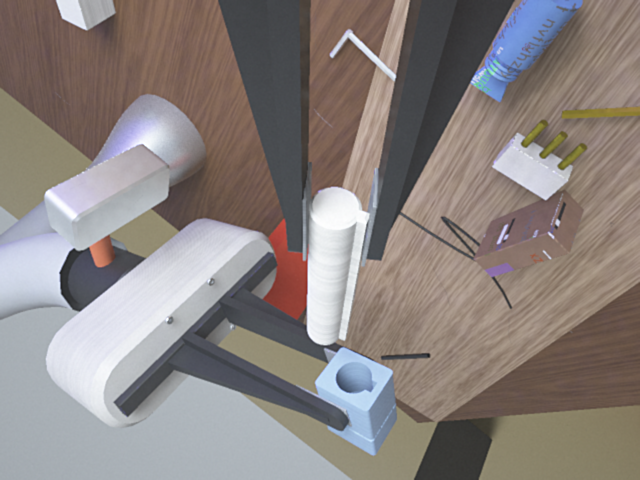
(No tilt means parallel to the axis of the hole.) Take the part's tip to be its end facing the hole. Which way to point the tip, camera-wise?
Toward the camera.
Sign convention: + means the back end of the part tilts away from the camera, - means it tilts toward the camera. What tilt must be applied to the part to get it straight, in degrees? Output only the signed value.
+18
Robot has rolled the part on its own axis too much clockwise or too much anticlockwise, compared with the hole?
anticlockwise
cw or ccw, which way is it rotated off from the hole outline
ccw
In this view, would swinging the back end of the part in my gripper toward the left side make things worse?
No
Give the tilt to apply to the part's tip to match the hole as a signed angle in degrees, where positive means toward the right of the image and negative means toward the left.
+7°
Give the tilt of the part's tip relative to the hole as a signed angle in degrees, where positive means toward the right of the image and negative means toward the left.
-7°
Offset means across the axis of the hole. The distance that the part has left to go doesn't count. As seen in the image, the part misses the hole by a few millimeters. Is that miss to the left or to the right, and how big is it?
To the left, 8.2 mm
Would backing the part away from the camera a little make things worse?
Yes
